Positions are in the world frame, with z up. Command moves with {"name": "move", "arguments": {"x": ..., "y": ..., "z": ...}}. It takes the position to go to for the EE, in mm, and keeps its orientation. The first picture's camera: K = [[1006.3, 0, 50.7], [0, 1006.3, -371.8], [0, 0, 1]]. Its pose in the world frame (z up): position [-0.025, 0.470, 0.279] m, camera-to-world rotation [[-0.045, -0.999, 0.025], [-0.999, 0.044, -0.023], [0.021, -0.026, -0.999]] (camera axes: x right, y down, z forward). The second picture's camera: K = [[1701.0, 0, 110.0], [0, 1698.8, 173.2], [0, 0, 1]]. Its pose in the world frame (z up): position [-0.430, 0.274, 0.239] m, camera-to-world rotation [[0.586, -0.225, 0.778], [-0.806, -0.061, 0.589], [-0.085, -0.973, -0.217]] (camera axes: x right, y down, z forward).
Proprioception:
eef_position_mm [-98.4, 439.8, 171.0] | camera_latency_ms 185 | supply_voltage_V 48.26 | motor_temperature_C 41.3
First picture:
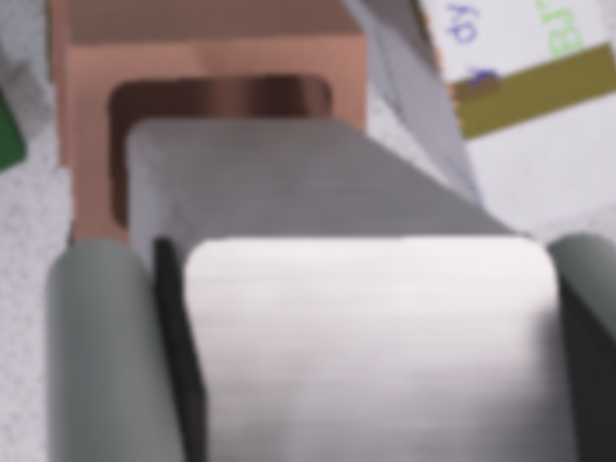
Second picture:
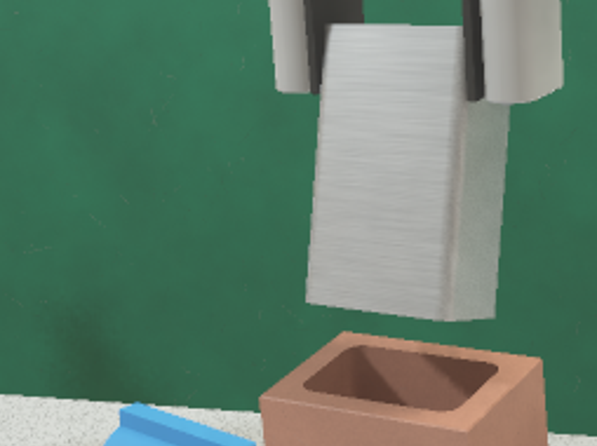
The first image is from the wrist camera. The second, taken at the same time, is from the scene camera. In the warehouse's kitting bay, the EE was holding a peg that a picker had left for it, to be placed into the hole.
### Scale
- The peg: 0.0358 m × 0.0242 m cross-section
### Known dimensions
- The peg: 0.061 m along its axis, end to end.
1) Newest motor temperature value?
41.3 C
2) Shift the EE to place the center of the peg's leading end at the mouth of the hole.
{"name": "move", "arguments": {"x": -98.0, "y": 440.7, "z": 155.2}}
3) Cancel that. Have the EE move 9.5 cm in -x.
{"name": "move", "arguments": {"x": -193.4, "y": 439.8, "z": 171.0}}
